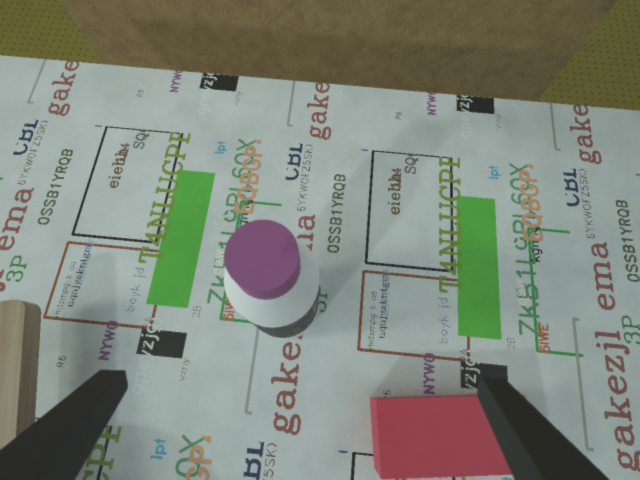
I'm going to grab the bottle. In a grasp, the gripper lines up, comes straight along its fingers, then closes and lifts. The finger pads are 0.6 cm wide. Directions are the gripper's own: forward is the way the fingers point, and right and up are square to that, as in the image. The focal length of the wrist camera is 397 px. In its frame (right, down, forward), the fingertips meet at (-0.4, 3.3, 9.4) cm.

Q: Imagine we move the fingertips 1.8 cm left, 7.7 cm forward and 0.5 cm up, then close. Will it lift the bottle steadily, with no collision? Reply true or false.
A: true
